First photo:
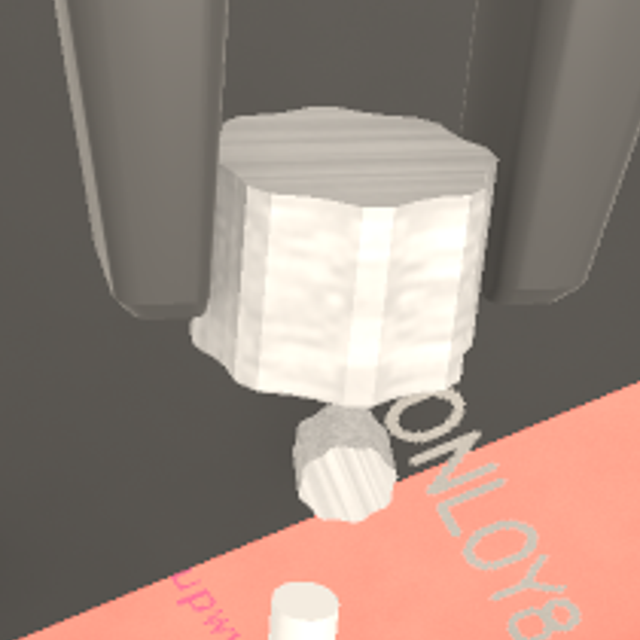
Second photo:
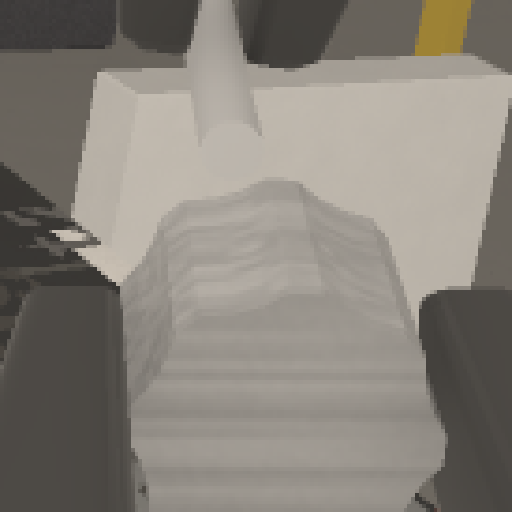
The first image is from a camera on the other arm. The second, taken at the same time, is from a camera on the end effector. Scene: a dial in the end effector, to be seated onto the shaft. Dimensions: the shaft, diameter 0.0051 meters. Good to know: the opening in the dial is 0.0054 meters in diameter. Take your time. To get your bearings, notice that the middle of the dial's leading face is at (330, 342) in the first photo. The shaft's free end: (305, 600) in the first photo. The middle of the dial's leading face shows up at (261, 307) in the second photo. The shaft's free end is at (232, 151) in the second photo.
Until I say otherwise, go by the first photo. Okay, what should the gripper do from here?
It's lined up and straight, so slide it straight on.
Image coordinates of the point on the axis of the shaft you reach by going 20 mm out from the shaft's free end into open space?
(327, 370)
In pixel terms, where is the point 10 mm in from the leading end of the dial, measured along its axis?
(343, 211)
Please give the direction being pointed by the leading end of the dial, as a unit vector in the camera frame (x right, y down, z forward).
[-0.03, 0.90, 0.43]
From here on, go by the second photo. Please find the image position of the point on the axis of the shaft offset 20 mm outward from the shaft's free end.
(258, 289)
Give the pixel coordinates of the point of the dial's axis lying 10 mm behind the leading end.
(278, 395)
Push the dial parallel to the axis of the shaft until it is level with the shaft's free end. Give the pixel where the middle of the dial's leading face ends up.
(232, 151)
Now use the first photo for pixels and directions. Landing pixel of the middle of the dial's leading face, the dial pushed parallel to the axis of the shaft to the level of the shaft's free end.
(305, 600)
